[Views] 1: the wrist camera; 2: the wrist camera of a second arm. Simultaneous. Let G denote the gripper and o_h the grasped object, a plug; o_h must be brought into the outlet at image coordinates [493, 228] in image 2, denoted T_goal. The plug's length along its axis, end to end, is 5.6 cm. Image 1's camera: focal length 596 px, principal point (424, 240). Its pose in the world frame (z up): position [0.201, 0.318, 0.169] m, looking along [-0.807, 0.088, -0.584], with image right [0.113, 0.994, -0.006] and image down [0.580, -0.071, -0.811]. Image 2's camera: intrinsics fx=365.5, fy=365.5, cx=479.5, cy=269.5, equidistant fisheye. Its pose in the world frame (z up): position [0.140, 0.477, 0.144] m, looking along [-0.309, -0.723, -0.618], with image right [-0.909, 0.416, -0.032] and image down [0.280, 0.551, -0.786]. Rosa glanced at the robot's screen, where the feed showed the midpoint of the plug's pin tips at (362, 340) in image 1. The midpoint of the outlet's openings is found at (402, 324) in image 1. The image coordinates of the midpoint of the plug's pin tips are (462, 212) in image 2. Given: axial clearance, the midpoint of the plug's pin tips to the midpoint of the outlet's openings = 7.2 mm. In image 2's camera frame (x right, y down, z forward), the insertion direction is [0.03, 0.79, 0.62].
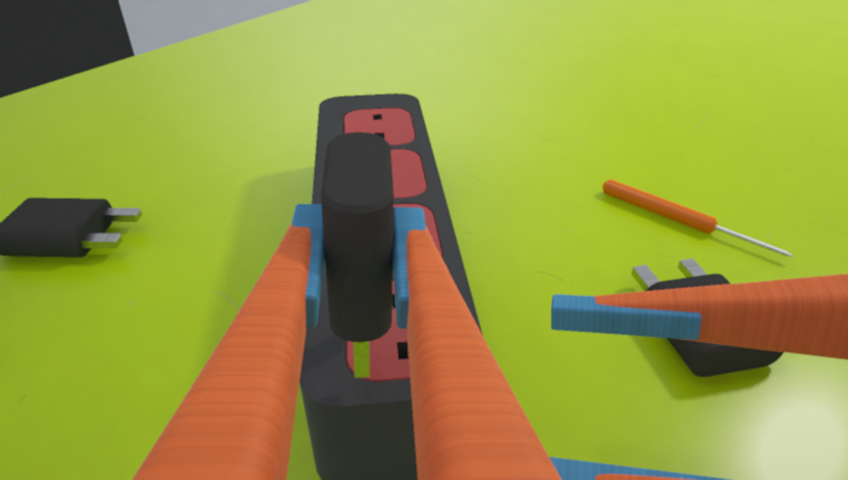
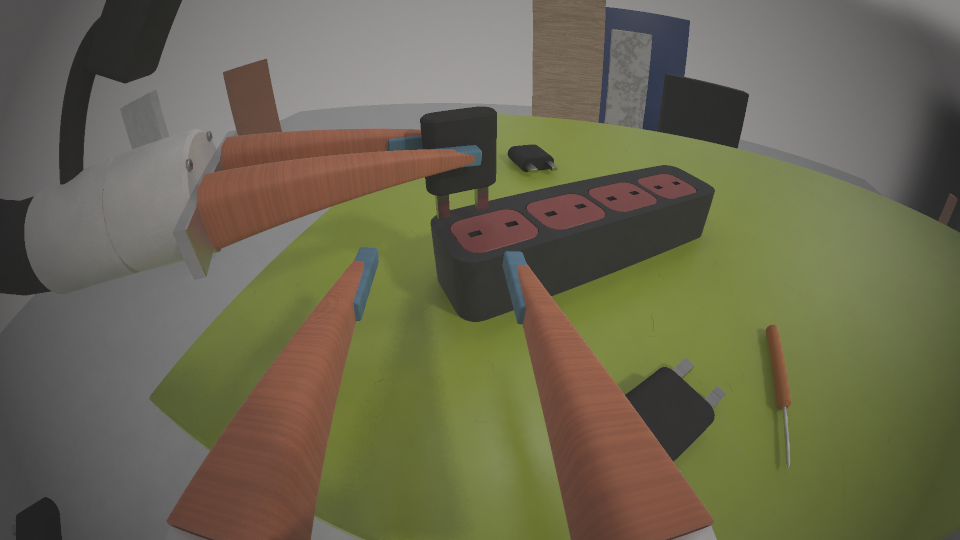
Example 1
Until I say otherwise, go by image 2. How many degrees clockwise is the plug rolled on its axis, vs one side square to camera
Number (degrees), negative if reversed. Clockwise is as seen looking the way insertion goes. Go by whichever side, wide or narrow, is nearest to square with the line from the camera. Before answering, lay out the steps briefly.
Across its leading end, its midline runs from (437, 218) to (486, 207)
Square to the camera, that would run from (436, 213) to (488, 211)
So it's rolled about 19° counterclockwise
Answer: -19

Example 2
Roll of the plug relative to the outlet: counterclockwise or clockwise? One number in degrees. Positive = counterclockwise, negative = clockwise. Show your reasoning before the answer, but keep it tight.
Across its leading end, its midline runs from (437, 218) to (486, 207)
Matched to the outlet, that would run from (438, 218) to (486, 206)
So it's rolled about 2° clockwise
Answer: -2

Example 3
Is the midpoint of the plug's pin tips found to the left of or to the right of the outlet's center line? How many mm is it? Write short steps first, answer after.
Leading end at (462, 212), outlet at (493, 228)
Gap along the axis ≈ 7.2 mm
Pushed straight in, it lands at (463, 223)
Its miss has a component of 30.0 px left
Scale that way ≈ 1.83 px/mm
Offset = 30.0 / 1.83 = 16.4 mm
Answer: 16.4 mm left

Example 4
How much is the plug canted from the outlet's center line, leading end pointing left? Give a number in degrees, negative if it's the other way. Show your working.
Leading end at (462, 212)
50 mm back along its center line: (459, 124)
If it were straight, that would be at (457, 123)
The difference has a component of 2.3 px right
At about 2.1 px/mm, that's 2.3 / 2.1 = 1.1 mm
Its rear end leans asin(1.1 / 50) = 1° that way, so its leading end points left
Answer: 1

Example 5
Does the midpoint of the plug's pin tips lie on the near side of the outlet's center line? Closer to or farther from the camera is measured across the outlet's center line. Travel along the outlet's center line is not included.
no

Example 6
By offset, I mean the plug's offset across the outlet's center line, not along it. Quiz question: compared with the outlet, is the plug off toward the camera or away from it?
Away from it

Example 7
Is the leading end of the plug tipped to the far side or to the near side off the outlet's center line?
far side

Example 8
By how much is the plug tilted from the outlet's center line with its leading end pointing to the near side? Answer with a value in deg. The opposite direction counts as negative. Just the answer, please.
-2
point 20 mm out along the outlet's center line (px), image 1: (400, 274)
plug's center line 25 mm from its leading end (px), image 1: (360, 270)
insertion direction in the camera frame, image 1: [0.01, 0.81, 0.58]
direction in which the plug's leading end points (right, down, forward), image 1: [-0.04, 0.82, 0.58]
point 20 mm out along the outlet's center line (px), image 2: (493, 195)
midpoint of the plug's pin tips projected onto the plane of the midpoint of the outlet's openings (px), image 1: (364, 357)

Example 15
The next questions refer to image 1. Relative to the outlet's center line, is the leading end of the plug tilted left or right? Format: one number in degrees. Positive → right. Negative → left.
-3
